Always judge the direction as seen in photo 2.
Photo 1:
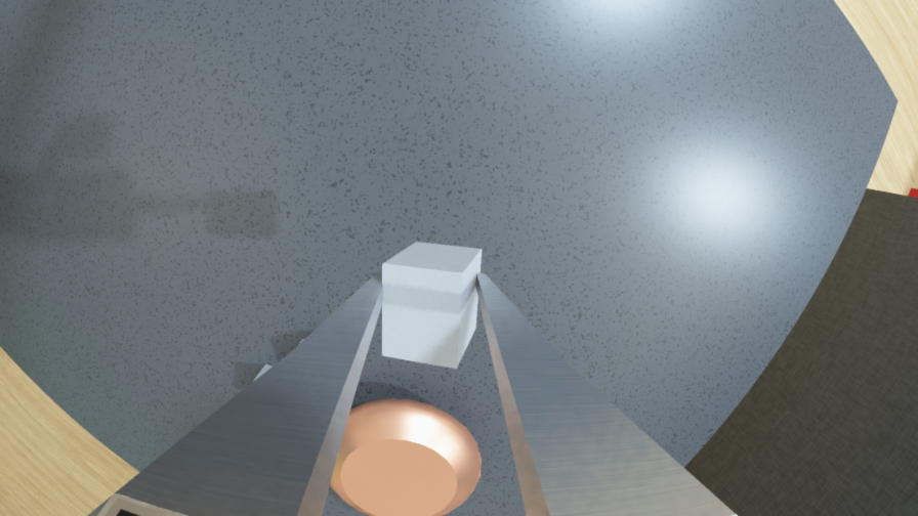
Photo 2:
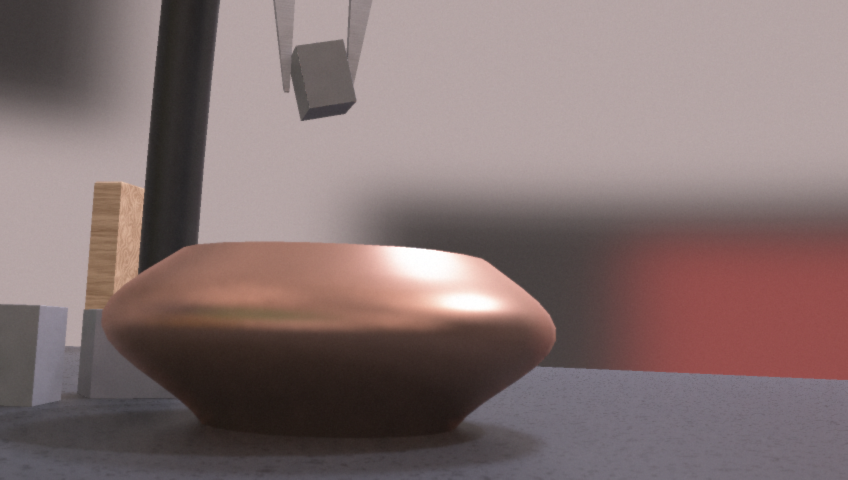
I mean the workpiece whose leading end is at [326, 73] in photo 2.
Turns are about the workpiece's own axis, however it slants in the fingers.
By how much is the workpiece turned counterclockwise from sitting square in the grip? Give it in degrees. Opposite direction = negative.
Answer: +15.2
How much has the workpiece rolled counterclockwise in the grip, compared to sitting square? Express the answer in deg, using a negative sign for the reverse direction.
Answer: +15.2
